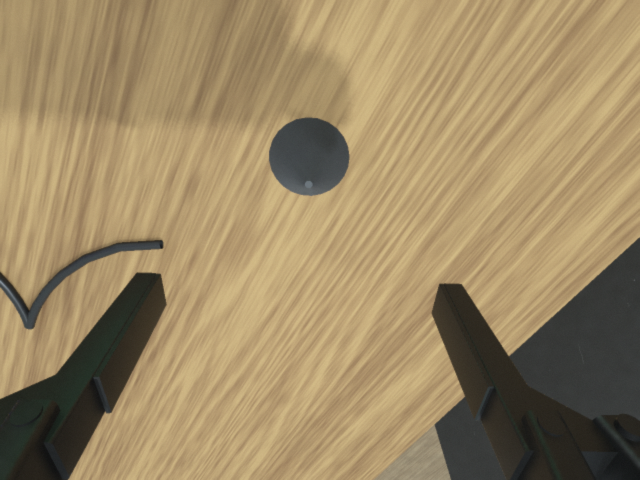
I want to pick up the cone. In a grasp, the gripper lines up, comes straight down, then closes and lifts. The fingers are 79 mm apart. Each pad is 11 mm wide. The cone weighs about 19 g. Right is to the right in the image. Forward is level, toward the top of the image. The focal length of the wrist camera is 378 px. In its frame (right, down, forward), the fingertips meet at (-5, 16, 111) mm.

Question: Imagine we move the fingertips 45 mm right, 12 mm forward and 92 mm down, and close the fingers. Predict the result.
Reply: A finger hits the cone on the way in.

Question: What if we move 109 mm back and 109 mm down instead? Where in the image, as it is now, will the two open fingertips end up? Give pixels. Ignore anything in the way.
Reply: (251, 317) and (366, 321)

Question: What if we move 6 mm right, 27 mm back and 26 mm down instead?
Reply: (216, 302) and (419, 309)

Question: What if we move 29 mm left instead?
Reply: (64, 290) and (338, 299)

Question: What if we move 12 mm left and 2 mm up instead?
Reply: (120, 293) and (396, 302)

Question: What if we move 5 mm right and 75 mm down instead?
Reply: (229, 188) and (400, 196)

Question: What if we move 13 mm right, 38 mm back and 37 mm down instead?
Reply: (243, 308) and (427, 313)

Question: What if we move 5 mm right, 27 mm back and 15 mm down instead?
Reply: (208, 323) and (426, 330)
